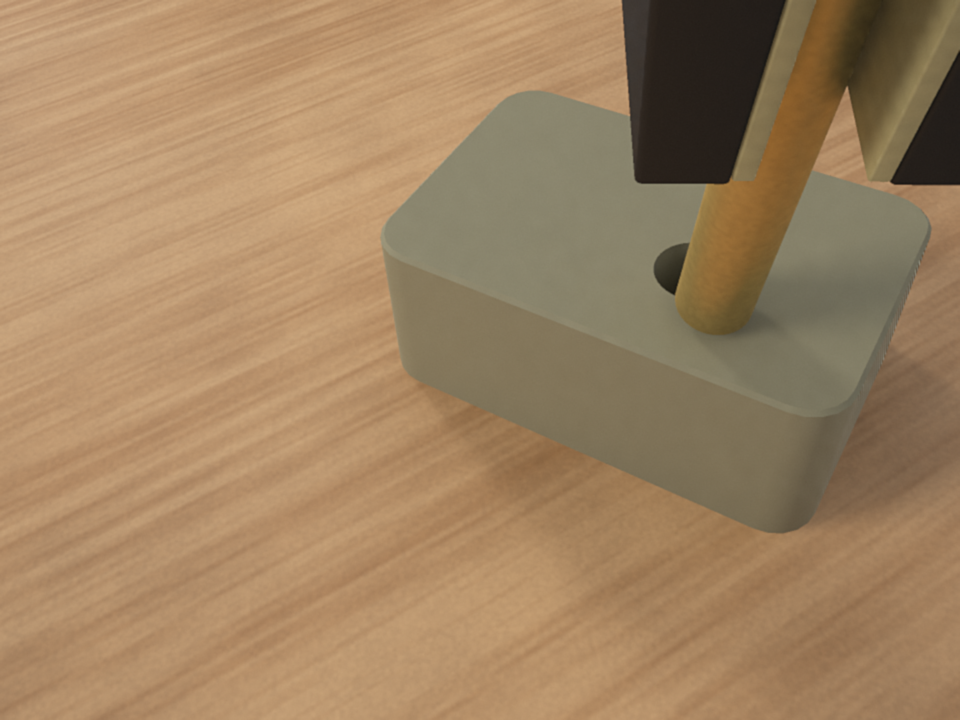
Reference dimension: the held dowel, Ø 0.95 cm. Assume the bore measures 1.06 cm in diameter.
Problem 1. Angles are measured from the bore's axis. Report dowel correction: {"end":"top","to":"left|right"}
{"end":"top","to":"left"}

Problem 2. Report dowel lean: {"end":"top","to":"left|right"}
{"end":"top","to":"right"}

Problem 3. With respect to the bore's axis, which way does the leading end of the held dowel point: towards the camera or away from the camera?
Away

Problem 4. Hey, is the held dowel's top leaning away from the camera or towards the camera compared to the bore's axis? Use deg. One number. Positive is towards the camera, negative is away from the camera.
10.8

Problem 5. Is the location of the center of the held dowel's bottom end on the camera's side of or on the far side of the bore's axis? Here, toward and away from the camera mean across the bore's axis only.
Camera's side

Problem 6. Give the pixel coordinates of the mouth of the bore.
(695, 270)

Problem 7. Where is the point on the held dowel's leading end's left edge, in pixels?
(679, 297)

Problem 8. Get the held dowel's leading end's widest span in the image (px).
69

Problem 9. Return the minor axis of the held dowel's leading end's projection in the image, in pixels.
56

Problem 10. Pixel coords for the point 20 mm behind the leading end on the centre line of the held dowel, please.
(748, 202)

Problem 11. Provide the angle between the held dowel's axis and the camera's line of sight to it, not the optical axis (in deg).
34.4

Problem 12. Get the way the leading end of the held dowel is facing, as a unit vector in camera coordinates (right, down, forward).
[0.01, 0.49, 0.87]

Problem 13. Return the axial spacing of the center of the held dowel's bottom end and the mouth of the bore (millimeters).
1.0

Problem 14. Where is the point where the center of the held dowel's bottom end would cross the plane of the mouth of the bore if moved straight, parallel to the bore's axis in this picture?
(712, 310)

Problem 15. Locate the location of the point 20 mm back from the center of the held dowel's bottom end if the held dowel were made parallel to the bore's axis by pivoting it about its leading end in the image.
(736, 174)
